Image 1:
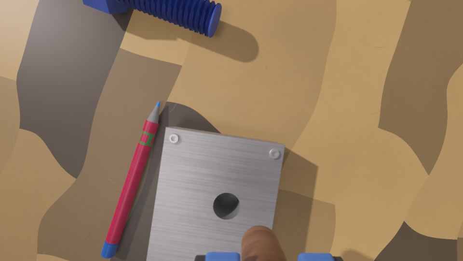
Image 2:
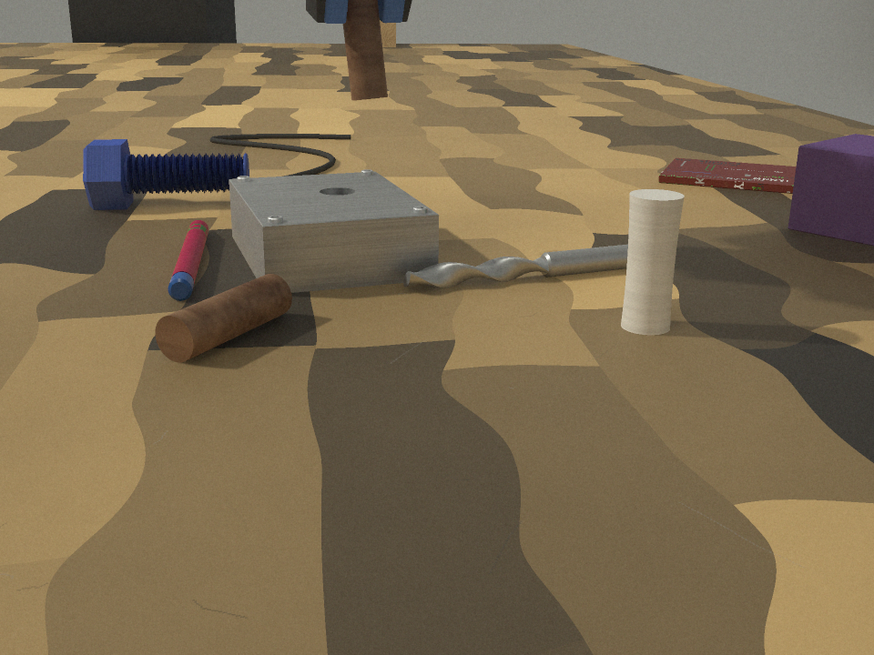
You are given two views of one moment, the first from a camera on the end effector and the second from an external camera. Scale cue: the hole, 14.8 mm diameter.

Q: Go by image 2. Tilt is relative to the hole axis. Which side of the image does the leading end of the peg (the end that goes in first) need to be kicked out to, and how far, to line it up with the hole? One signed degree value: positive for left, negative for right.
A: 5.7°

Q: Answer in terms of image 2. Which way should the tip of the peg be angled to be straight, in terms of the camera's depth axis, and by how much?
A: Away from the camera, 6.1°

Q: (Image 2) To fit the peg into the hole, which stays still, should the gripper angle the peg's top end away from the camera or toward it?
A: Angle the top end 6.1 degrees toward the camera.

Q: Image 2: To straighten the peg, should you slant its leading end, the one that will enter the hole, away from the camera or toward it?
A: away

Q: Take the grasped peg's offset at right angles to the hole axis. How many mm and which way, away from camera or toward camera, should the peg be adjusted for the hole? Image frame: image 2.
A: 2 mm toward the camera.

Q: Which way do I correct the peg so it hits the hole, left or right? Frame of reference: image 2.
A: left

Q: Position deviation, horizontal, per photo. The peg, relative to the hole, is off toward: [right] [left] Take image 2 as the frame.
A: Right

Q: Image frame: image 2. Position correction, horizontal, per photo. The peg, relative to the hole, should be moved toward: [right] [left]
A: Left
